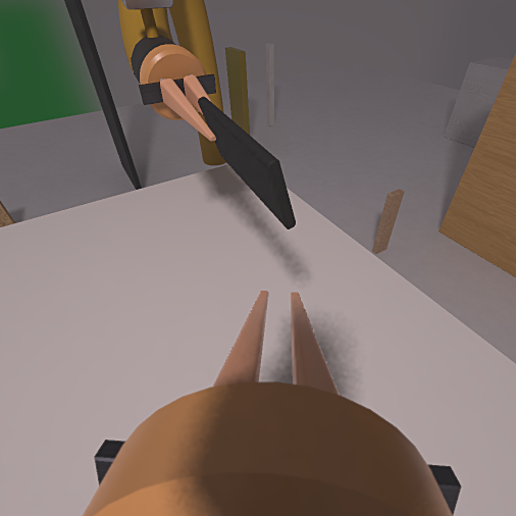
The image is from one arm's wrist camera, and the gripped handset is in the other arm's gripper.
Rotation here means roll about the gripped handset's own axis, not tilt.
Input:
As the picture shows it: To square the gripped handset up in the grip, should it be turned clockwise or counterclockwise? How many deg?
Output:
17° clockwise
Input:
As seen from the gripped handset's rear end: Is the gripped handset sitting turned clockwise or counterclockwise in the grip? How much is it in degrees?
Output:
17° clockwise
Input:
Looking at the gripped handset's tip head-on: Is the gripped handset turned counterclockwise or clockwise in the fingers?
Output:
Counterclockwise
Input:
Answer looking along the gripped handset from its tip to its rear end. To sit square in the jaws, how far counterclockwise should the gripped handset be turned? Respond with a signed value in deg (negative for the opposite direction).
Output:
-17
